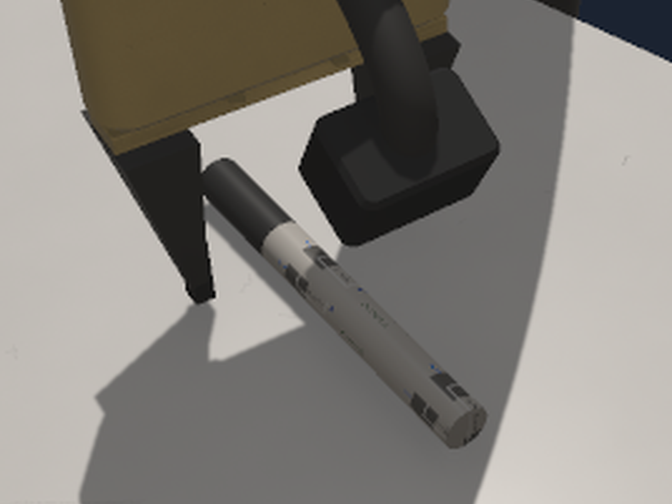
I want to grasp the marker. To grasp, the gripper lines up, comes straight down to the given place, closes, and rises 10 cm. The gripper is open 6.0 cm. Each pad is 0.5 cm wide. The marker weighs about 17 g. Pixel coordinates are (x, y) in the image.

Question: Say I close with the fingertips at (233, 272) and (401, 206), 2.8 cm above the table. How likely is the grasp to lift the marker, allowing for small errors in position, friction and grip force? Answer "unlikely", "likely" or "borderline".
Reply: unlikely
